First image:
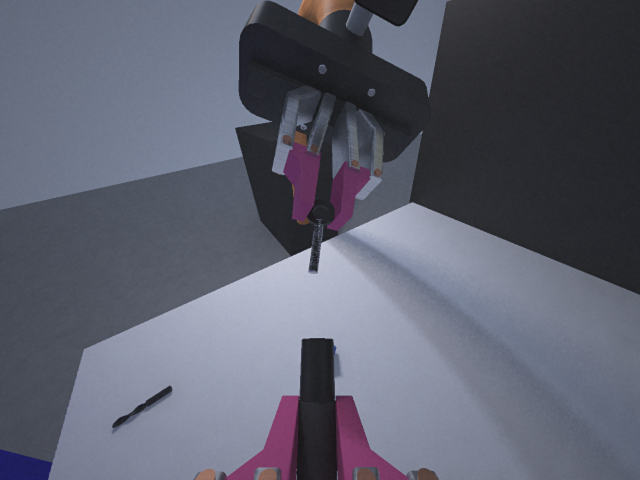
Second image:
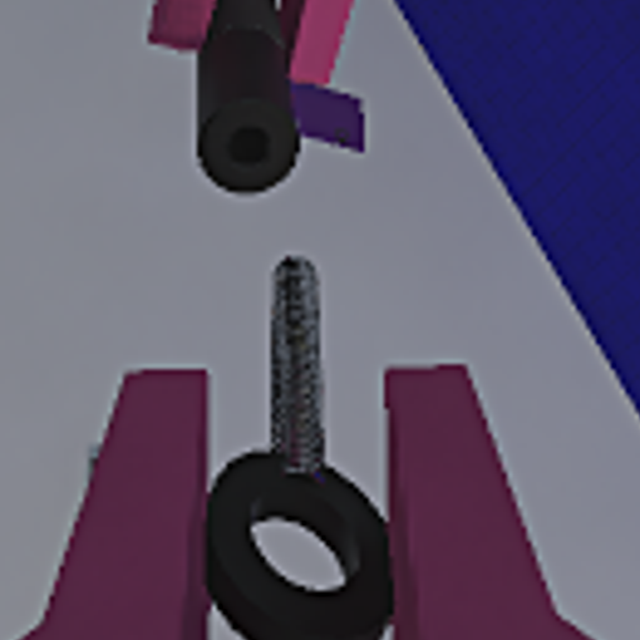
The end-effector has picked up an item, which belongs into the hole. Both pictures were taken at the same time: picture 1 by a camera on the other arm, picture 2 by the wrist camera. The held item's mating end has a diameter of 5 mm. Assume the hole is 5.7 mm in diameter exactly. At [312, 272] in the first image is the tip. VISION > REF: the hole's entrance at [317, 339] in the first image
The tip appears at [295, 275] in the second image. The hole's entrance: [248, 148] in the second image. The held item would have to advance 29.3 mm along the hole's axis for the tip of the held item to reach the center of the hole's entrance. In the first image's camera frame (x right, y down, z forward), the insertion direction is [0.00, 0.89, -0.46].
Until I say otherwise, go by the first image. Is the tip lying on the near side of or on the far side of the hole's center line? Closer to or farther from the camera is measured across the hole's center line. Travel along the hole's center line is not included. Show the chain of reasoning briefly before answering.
The first image: tip at [312, 272], hole at [317, 339]
The second image: tip at [295, 275], hole at [248, 148]
Let g be the gap along the axis, d the offset away from the first image's camera, and s the offset to the right in the first image
s ≈ -2.5 mm
In the first image it looks 29.5 mm out along the axis: 1.0 g - 0.05 d = 29.5
In the second image it looks 13.3 mm out along the axis: 0.53 g + 0.78 d - 0.33 s = 13.3
Solving: g = 29.3 mm, d = -3.9 mm
Answer: near side

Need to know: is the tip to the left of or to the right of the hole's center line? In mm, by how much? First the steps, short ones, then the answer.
Tip at [312, 272], hole at [317, 339]
Gap along the axis ≈ 29.3 mm
Pushed straight in, it lands at [311, 338]
Its miss has a component of 5.7 px left
Scale that way ≈ 2.3 px/mm
Offset = 5.7 / 2.3 = 2.5 mm
Answer: 2.5 mm left

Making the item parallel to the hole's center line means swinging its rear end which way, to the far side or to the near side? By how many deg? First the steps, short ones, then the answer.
Tip at [312, 272]
30 mm back along its center line: [319, 220]
If it were straight, that would be at [313, 220]
The difference has a component of 1.3 px to the near side
At about 0.99 px/mm, that's 1.3 / 0.99 = 1.3 mm
Its rear end leans asin(1.3 / 30) = 2° that way, so its tip points to the far side
Answer: 2° to the far side

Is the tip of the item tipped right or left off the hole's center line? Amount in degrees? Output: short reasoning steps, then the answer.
Tip at [312, 272]
30 mm back along its center line: [319, 220]
If it were straight, that would be at [313, 220]
The difference has a component of 5.9 px right
At about 1.82 px/mm, that's 5.9 / 1.82 = 3.2 mm
Its rear end leans asin(3.2 / 30) = 6° that way, so its tip points left
Answer: 6° left

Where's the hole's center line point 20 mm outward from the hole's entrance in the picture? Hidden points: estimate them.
[317, 293]

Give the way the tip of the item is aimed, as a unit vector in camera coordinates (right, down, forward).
[-0.11, 0.90, -0.42]

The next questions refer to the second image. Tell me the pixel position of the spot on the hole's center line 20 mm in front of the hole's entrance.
[257, 245]

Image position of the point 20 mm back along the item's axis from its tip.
[296, 412]

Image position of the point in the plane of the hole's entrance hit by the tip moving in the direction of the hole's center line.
[274, 127]
